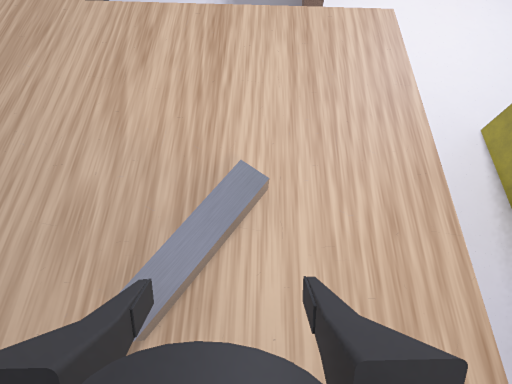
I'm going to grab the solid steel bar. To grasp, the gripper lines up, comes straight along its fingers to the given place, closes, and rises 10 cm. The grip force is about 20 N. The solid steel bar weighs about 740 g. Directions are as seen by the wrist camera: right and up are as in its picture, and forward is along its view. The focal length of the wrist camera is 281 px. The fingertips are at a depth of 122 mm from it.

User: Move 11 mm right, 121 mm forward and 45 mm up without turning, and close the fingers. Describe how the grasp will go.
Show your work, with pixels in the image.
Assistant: Open fingertips: (217, 189) and (292, 188)
Their height above the table: 8 mm
Way in: a finger hits the solid steel bar at (213, 203).
Answer: A finger hits the solid steel bar on the way in.
